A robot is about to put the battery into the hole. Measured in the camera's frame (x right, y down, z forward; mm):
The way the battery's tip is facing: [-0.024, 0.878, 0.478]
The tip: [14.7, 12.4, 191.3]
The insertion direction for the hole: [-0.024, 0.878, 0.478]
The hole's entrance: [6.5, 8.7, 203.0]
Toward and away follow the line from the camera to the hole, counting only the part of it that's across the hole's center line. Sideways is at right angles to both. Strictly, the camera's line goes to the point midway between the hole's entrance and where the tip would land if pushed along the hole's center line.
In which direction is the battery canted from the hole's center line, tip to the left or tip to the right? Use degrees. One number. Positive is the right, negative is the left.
0
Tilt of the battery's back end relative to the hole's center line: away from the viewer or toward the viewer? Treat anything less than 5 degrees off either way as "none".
none
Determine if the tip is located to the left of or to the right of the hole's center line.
right
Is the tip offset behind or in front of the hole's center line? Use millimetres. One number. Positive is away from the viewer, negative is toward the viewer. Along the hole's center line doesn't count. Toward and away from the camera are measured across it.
-11
